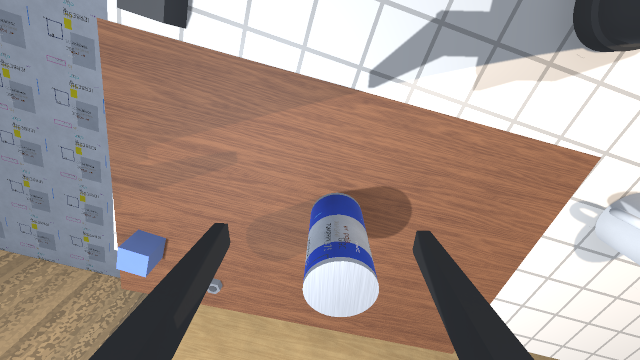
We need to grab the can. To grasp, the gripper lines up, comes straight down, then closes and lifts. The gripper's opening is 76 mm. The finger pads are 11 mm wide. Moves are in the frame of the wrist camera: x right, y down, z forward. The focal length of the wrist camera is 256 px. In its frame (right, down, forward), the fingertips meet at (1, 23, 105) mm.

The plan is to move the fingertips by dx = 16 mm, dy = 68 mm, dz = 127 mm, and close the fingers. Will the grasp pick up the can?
Yes
